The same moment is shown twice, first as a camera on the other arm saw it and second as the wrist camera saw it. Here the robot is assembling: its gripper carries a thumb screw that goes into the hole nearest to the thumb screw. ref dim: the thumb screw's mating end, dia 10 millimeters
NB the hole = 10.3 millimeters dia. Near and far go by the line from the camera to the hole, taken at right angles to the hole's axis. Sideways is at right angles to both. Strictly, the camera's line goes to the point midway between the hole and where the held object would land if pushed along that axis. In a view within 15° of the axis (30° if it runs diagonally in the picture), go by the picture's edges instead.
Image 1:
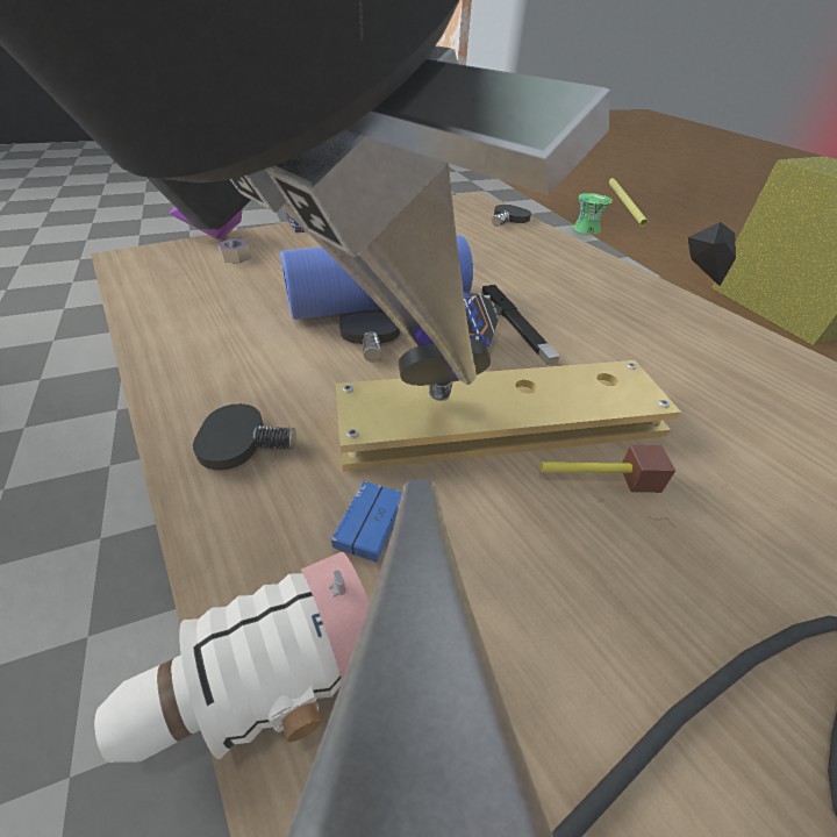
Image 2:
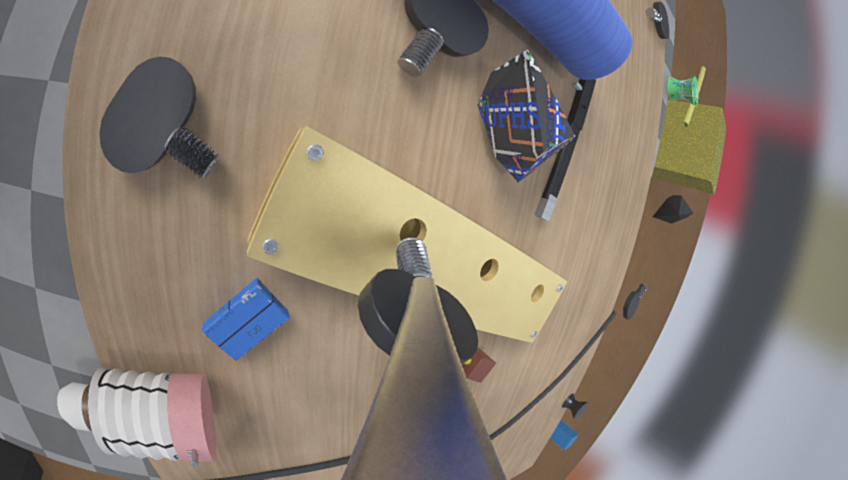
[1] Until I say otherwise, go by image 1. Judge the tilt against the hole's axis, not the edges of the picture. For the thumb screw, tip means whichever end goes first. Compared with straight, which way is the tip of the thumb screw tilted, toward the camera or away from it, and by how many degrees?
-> Away from the camera, 27.8°
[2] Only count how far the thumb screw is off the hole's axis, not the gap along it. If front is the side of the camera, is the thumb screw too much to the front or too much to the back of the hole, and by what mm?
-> Too much to the front, 4.9 mm.
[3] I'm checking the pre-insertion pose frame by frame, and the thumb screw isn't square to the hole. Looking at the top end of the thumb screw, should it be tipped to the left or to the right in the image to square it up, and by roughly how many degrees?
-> To the left, about 1.7°
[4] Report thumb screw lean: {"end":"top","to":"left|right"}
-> {"end":"top","to":"right"}
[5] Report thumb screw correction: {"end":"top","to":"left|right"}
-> {"end":"top","to":"left"}
